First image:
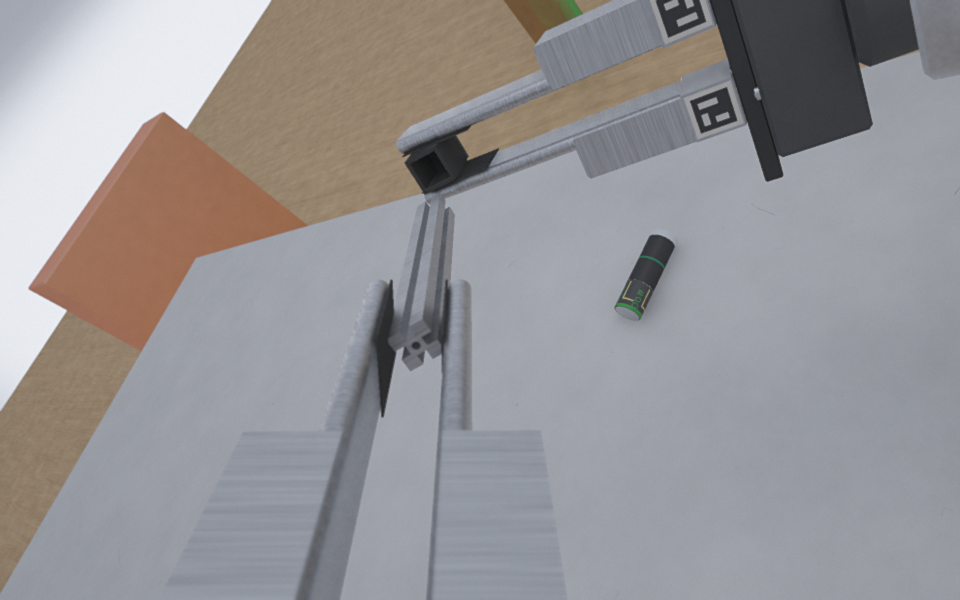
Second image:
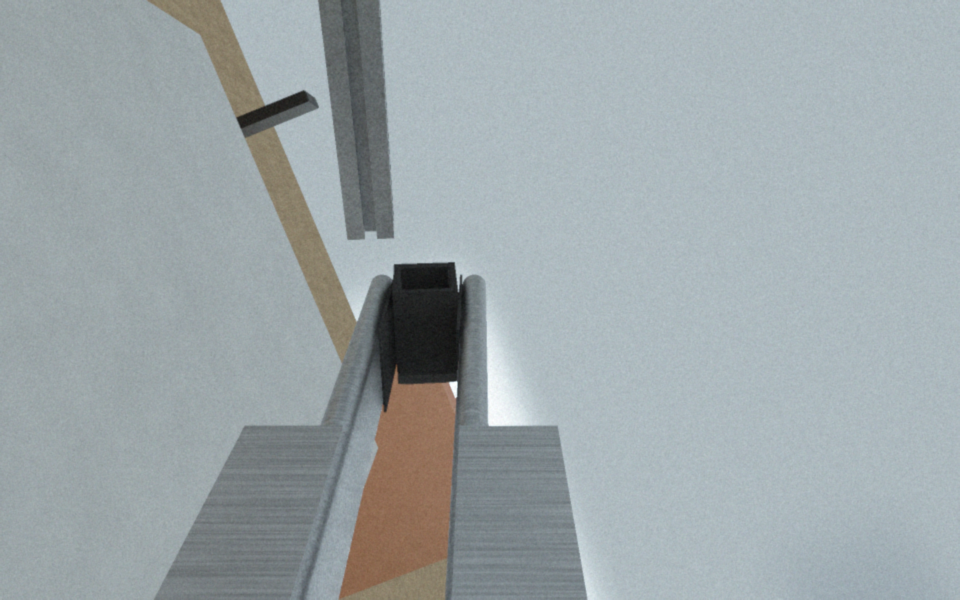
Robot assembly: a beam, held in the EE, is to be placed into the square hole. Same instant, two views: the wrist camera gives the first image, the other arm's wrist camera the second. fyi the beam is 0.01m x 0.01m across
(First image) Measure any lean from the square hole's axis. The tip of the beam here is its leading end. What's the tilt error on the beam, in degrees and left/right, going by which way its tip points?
11.6° left
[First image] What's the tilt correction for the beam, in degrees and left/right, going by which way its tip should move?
11.6° right
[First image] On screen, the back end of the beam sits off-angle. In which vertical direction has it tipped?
Up
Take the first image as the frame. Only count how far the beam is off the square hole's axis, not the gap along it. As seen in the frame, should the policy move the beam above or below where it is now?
Above
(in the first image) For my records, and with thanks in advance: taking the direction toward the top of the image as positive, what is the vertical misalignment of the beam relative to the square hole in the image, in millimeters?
-10.1 mm
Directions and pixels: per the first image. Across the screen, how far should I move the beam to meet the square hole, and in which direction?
5.3 mm to the left
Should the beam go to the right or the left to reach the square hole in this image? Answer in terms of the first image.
The left
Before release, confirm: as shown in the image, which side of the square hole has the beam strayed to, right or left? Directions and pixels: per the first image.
Right
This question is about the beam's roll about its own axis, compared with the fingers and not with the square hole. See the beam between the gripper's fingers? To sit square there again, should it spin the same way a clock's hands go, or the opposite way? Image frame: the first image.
It should spin the same way as a clock's hands, by 31.9°.
